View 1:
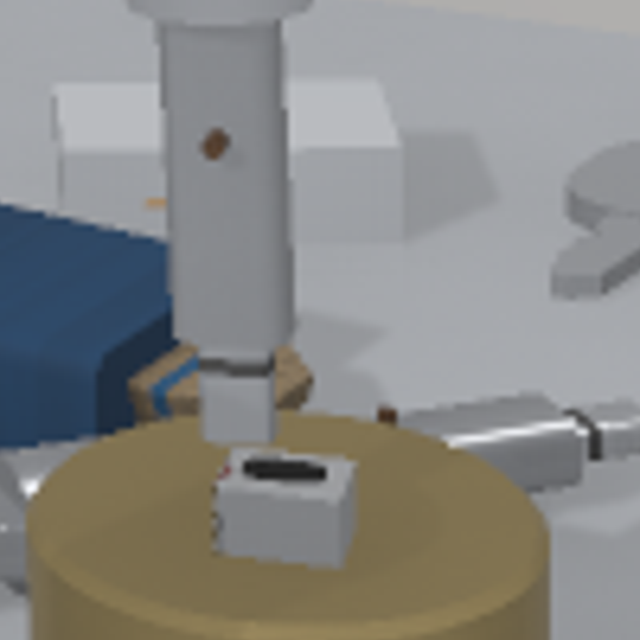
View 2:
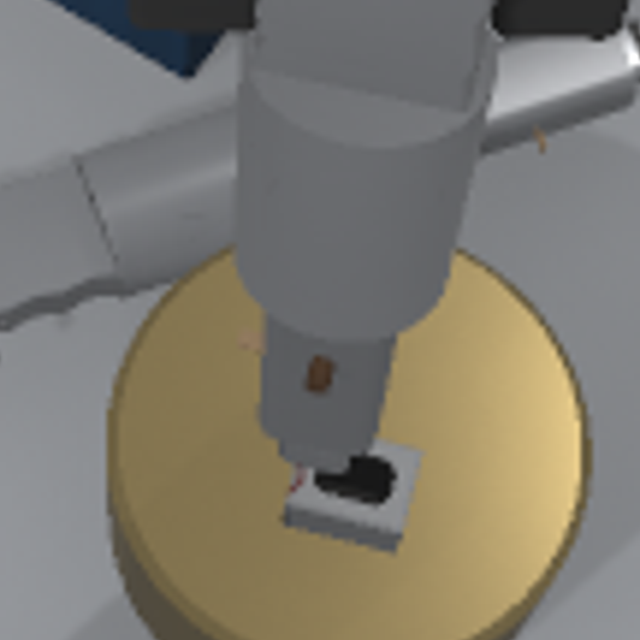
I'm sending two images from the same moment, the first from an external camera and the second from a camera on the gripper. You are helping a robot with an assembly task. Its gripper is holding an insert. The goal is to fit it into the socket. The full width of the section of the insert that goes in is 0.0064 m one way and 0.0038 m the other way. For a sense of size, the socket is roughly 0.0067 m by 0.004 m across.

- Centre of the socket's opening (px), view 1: (284, 470)
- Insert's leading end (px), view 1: (240, 437)
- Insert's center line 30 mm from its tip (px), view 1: (224, 111)
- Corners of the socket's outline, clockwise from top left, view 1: (250, 457), (326, 465), (318, 484), (242, 475)
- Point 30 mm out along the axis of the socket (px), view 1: (280, 148)
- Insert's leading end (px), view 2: (315, 450)
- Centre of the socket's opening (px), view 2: (354, 475)
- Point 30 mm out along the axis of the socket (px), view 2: (390, 358)
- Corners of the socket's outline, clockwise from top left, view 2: (324, 446), (395, 464), (385, 505), (313, 486)
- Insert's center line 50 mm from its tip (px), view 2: (349, 193)
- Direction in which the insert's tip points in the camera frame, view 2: [-0.02, 0.35, 0.94]
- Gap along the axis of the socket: 2.5 mm
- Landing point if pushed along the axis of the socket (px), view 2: (313, 459)
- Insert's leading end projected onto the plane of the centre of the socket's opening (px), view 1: (240, 463)
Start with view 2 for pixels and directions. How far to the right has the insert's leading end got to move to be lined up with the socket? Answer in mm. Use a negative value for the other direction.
+4.0
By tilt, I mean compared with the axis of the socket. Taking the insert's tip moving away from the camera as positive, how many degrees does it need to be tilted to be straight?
2°
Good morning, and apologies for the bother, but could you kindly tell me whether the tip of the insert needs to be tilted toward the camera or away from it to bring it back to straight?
Away
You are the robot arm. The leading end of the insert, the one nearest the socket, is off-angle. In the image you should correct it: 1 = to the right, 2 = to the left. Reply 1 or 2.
2
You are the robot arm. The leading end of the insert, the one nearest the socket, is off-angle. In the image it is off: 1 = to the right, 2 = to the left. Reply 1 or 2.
1
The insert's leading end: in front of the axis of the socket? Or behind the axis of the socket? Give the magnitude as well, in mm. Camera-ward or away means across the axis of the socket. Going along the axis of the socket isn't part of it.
Behind, 0.5 mm
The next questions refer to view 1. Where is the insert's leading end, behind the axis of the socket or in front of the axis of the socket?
Behind
